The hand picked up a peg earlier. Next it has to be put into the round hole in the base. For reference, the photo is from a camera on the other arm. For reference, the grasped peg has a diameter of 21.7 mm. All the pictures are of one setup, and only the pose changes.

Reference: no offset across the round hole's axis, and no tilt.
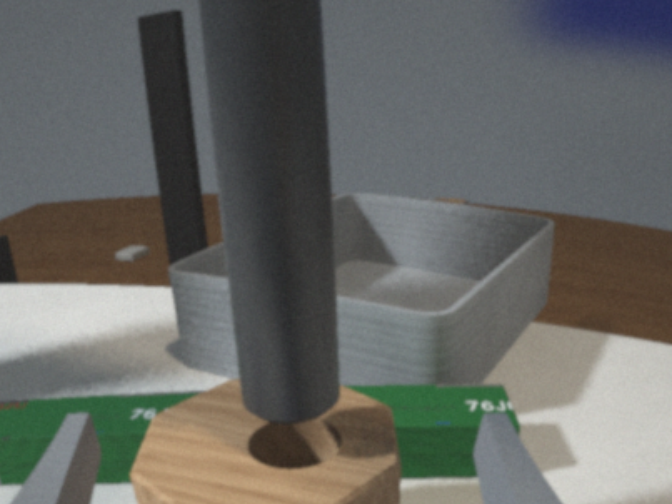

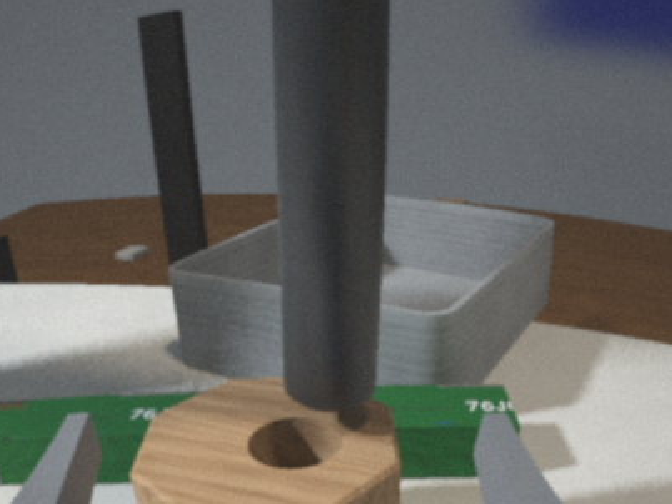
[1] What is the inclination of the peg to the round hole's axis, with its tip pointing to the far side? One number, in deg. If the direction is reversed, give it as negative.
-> 4
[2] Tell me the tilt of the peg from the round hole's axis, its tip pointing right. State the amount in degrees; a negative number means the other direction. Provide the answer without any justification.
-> -3
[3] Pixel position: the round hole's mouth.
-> (294, 441)

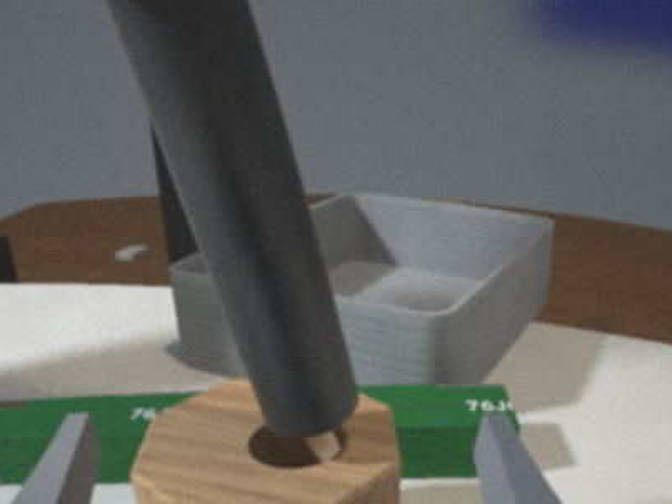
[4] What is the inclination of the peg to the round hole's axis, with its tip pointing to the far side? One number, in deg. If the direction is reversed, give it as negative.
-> 7
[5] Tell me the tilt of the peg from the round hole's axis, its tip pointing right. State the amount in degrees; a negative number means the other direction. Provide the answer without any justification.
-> 11
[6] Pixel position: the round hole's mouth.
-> (294, 441)

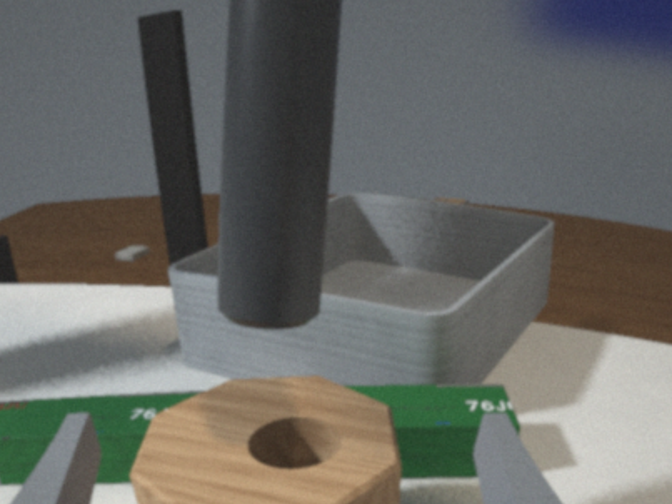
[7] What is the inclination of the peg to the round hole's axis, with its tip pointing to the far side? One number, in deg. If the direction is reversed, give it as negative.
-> -6
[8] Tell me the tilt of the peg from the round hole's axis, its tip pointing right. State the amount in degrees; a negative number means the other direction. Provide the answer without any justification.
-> -7
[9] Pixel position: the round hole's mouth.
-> (294, 441)

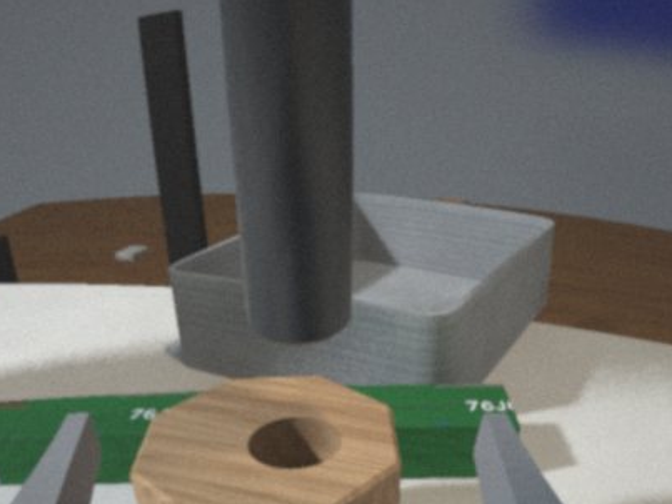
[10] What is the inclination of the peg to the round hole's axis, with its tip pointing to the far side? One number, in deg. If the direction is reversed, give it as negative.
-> 10
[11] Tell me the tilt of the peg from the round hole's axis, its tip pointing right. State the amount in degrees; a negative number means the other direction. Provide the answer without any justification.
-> -1
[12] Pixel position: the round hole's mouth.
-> (294, 441)

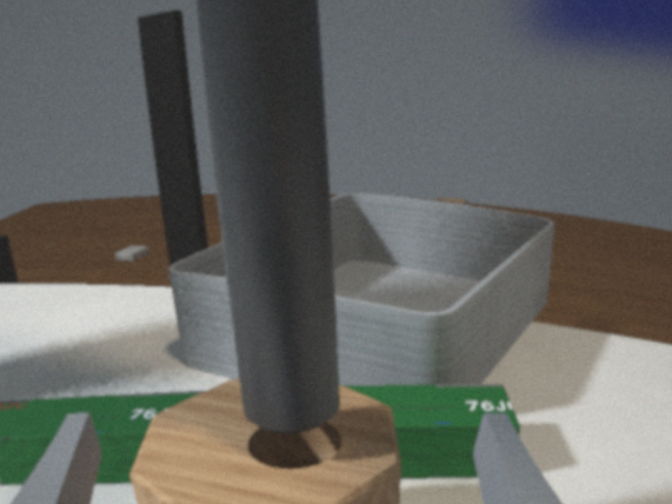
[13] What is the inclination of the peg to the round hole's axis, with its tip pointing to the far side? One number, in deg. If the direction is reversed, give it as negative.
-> 0
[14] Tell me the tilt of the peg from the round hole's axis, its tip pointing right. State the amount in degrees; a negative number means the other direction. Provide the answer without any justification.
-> 0
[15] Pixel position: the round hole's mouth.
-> (294, 441)

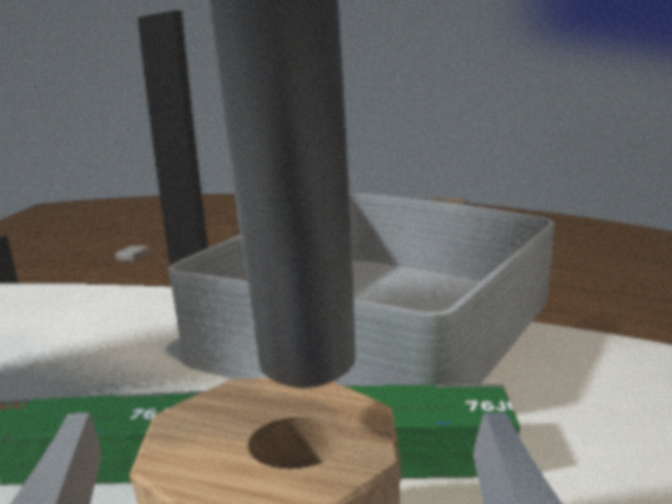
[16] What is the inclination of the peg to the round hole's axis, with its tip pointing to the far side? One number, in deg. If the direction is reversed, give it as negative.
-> 8
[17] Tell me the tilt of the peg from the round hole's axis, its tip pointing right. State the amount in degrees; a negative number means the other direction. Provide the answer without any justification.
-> 1
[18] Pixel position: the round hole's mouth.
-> (294, 441)

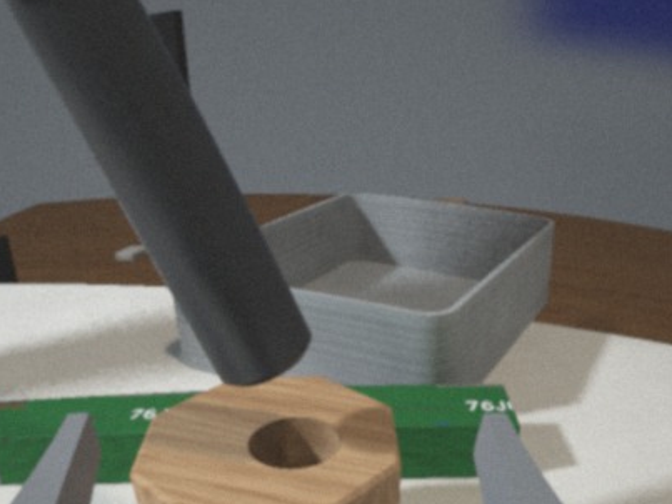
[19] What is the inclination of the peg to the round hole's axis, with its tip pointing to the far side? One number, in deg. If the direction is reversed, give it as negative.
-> -2
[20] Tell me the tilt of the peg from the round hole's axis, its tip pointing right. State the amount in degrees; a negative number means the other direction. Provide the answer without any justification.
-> 21
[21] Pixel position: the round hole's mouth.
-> (294, 441)
